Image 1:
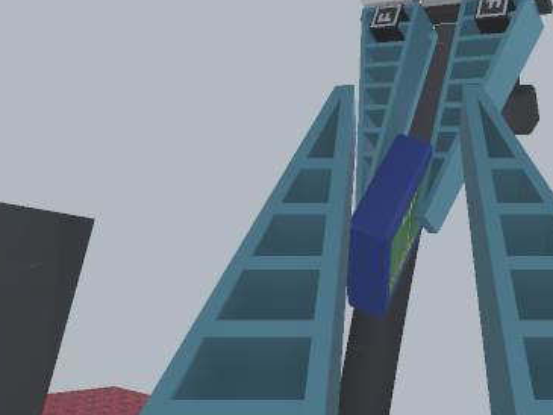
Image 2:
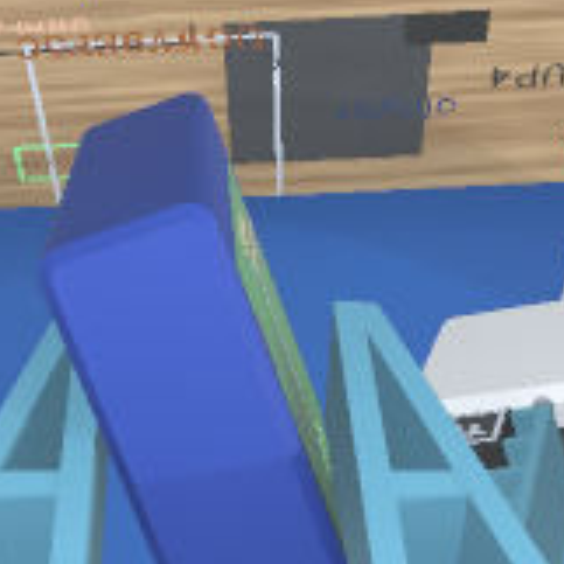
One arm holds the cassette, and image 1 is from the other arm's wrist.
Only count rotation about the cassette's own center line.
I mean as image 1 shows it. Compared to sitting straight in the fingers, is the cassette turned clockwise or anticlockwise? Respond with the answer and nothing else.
clockwise
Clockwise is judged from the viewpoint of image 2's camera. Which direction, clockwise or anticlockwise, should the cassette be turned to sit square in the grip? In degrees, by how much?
clockwise, 20.3 degrees
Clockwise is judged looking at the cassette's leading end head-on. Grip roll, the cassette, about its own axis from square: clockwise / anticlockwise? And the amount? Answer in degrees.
clockwise, 20.3 degrees
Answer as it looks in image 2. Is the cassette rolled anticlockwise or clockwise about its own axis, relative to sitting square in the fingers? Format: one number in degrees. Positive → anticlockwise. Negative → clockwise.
+20.3
